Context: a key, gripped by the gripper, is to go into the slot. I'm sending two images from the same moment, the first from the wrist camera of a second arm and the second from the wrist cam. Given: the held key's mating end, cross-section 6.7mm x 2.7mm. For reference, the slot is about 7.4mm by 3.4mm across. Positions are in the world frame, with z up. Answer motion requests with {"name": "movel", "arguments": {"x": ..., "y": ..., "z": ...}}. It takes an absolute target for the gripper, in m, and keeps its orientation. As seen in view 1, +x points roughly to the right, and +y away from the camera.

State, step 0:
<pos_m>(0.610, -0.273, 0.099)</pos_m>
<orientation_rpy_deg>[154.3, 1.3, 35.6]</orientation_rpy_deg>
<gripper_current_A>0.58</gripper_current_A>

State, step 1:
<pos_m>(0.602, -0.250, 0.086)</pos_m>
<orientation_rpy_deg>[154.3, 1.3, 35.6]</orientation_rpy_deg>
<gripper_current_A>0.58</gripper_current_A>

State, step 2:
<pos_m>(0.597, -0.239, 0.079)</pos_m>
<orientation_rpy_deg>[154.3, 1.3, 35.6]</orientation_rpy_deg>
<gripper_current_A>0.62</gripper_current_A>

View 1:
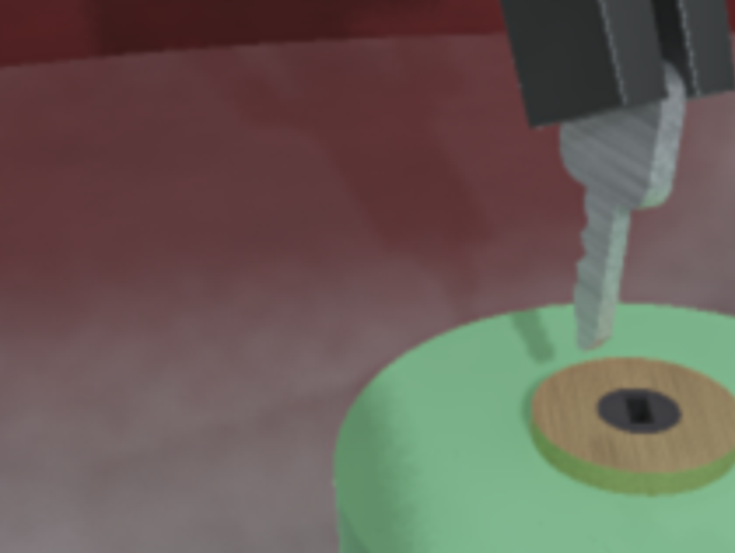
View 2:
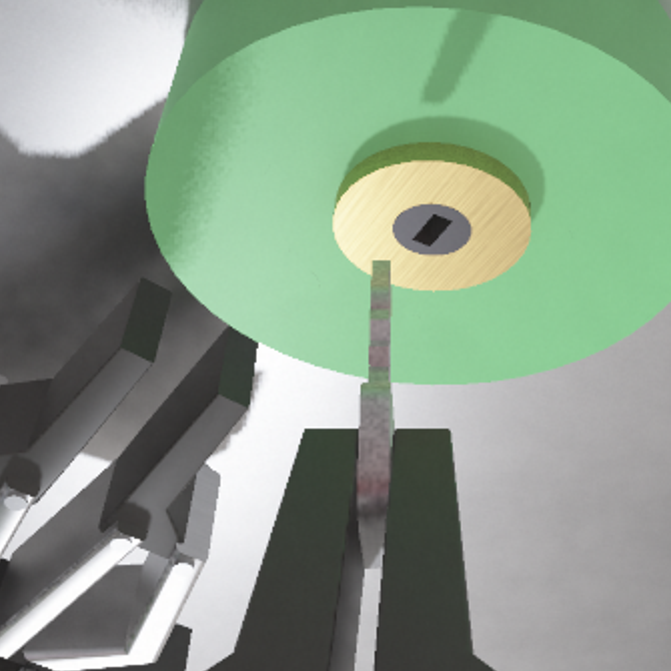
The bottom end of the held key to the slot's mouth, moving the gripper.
{"name": "movel", "arguments": {"x": 0.605, "y": -0.238, "z": 0.068}}

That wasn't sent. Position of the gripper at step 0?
(0.610, -0.273, 0.099)
